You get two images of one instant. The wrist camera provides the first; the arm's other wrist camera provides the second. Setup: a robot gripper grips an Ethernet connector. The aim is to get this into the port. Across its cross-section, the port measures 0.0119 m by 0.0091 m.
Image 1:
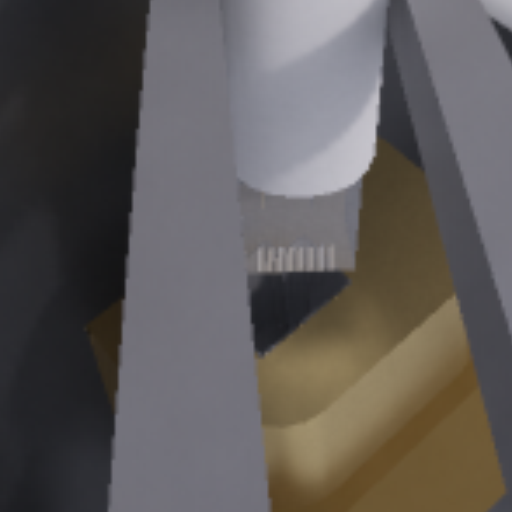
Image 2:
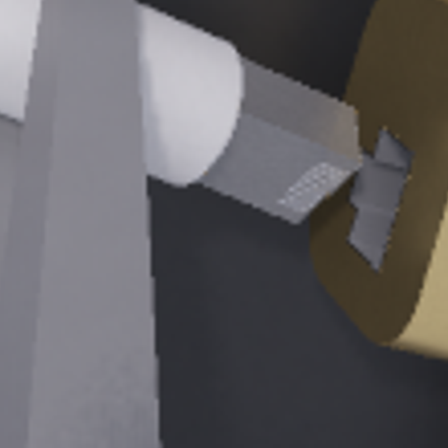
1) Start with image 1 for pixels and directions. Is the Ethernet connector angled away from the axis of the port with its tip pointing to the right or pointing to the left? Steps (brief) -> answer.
Tip at (291, 245)
30 mm back along its center line: (299, 21)
If it were straight, that would be at (268, 43)
The difference has a component of 33.9 px to the right
At about 11.75 px/mm, that's 33.9 / 11.75 = 2.9 mm
Its rear end leans asin(2.9 / 30) = 6° that way, so its tip points to the left
Answer: left
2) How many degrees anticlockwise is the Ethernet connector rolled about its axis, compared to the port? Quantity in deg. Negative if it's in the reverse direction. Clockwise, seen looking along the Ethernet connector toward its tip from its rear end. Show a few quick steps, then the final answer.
Across its tip, its midline runs from (233, 247) to (349, 242)
Matched to the port, that would run from (246, 276) to (333, 215)
So it's rolled about 36° clockwise
Answer: -36
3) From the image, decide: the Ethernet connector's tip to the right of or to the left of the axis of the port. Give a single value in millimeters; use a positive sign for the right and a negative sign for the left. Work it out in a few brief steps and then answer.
Tip at (291, 245), port at (283, 294)
Gap along the axis ≈ 7.0 mm
Pushed straight in, it lands at (295, 283)
Its miss has a component of 13.6 px to the right
Scale that way ≈ 9.69 px/mm
Offset = 13.6 / 9.69 = 1.4 mm
Answer: 1.4
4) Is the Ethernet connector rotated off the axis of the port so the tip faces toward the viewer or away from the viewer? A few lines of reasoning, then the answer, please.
Tip at (291, 245)
30 mm back along its center line: (299, 21)
If it were straight, that would be at (268, 43)
The difference has a component of 20.3 px away from the viewer
At about 8.8 px/mm, that's 20.3 / 8.8 = 2.3 mm
Its rear end leans asin(2.3 / 30) = 4° that way, so its tip points toward the viewer
Answer: toward
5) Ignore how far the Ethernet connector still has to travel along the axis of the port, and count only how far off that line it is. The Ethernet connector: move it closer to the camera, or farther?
Closer
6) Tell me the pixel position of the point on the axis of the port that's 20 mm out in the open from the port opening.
(268, 176)
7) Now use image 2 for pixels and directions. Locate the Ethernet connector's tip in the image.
(327, 166)
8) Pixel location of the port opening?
(380, 198)
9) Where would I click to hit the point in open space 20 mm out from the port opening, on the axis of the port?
(212, 154)
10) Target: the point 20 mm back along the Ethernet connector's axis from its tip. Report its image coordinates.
(164, 96)
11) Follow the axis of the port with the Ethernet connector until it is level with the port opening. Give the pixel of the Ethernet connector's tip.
(385, 181)
